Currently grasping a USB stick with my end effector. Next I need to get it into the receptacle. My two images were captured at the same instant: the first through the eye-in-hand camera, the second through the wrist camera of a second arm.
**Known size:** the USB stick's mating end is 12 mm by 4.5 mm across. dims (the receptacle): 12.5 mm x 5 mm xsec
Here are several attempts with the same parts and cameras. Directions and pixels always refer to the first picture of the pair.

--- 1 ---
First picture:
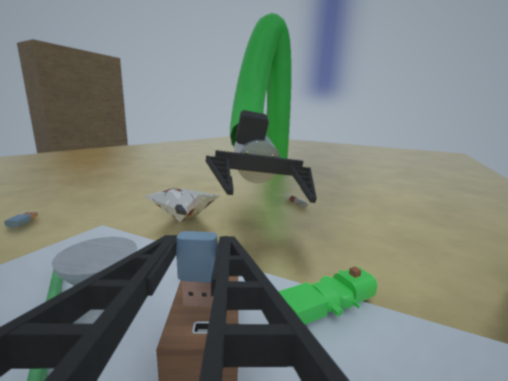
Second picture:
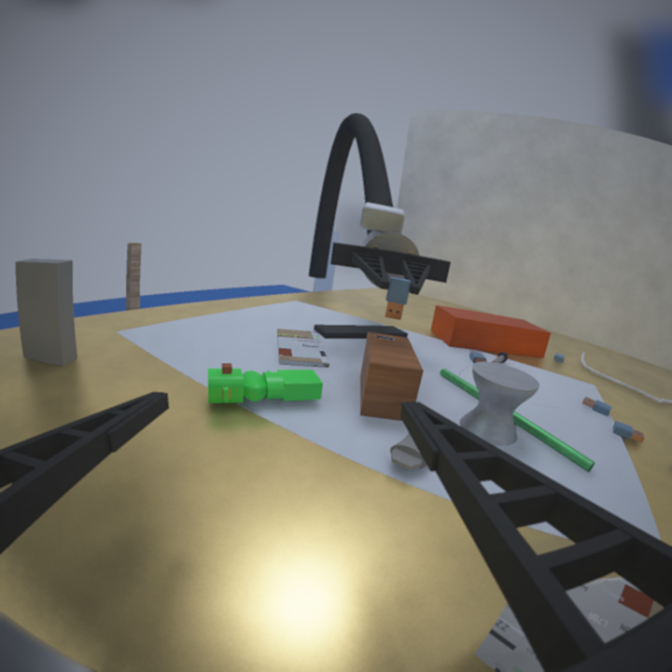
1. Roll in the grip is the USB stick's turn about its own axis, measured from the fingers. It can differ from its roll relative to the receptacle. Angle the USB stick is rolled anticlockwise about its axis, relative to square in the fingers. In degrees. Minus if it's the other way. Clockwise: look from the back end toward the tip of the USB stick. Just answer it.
-6

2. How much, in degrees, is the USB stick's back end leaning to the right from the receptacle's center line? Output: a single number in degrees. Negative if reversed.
-1

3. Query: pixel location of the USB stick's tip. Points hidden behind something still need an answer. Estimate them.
(199, 303)

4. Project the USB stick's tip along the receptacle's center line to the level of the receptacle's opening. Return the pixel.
(199, 333)

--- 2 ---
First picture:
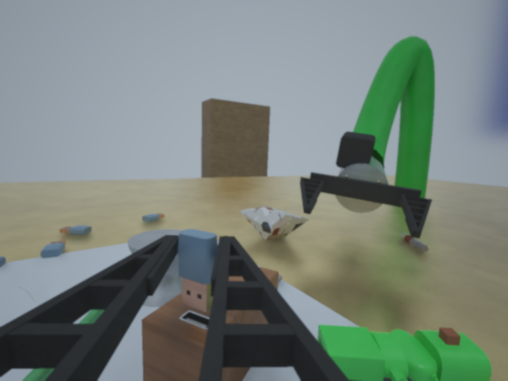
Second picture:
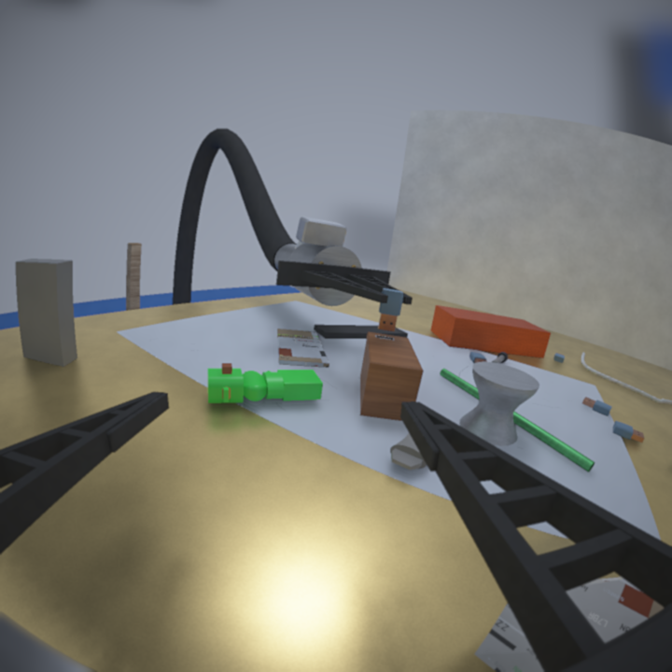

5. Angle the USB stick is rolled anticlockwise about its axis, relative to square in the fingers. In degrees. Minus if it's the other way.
-30

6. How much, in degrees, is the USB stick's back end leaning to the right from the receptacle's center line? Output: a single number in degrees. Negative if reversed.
0

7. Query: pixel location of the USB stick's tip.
(197, 305)

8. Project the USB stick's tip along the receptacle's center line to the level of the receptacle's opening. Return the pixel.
(197, 319)

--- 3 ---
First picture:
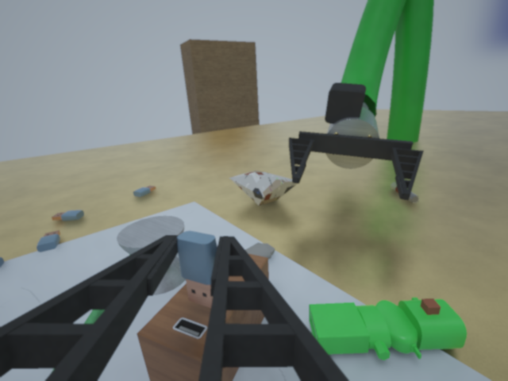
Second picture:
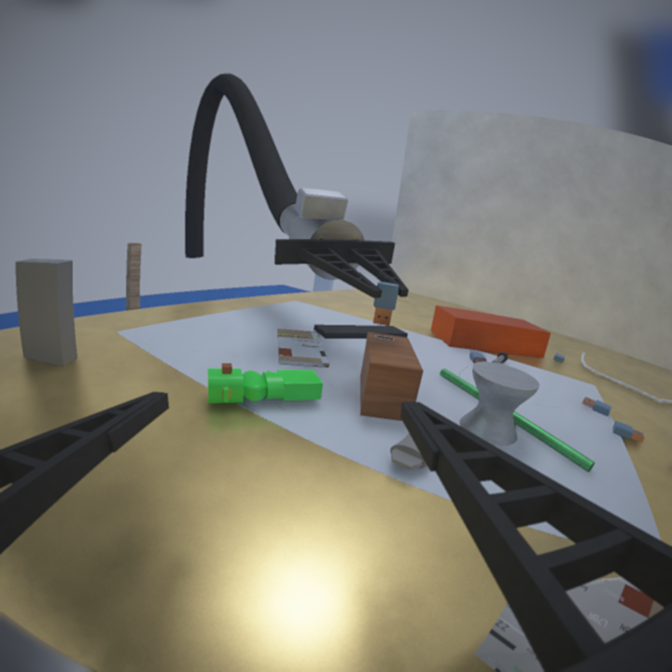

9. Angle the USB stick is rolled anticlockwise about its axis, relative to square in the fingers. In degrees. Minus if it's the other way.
-27

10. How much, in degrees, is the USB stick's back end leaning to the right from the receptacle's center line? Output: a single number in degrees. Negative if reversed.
2

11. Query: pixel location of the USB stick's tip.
(203, 301)

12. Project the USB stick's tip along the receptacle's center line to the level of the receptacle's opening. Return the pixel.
(206, 321)

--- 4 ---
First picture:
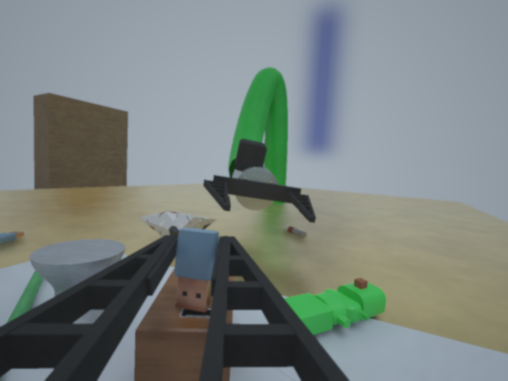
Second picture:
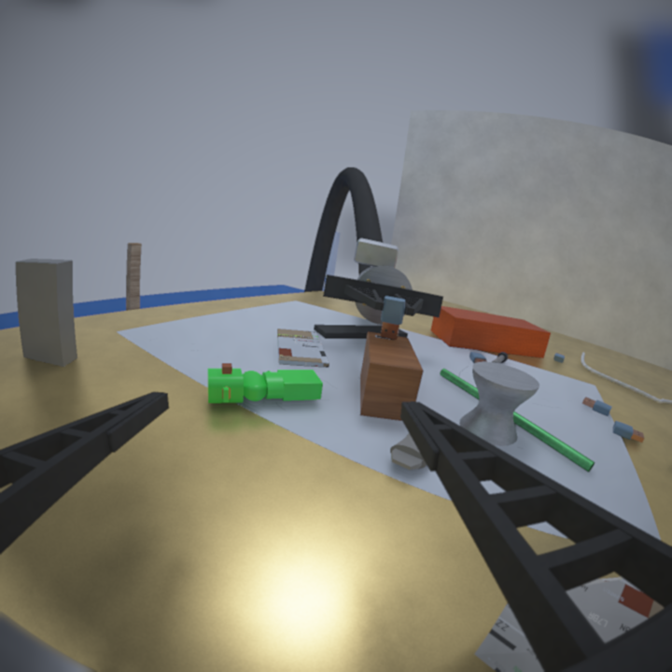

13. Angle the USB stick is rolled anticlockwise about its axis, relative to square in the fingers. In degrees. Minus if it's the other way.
-12

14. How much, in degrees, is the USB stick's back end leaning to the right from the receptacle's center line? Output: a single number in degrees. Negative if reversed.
3

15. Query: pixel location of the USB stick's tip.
(192, 307)

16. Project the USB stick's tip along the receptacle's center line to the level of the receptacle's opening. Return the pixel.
(192, 310)

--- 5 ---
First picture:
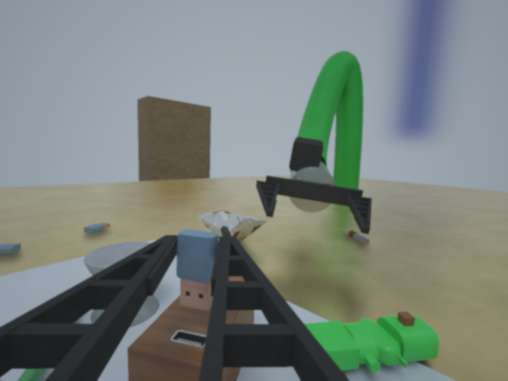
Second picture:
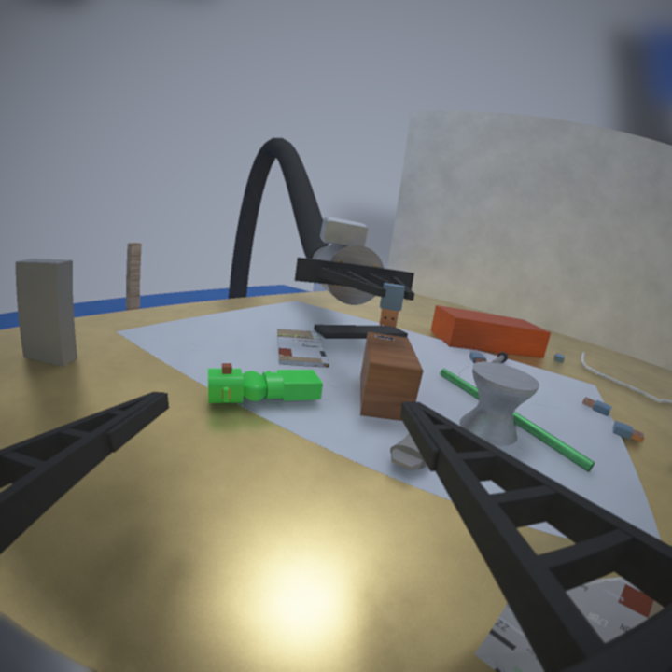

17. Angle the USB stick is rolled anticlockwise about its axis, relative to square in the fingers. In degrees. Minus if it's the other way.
-16

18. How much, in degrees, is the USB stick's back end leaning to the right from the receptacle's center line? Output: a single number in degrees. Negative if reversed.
1

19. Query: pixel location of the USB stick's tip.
(196, 305)

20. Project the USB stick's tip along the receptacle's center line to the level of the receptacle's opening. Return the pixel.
(196, 330)
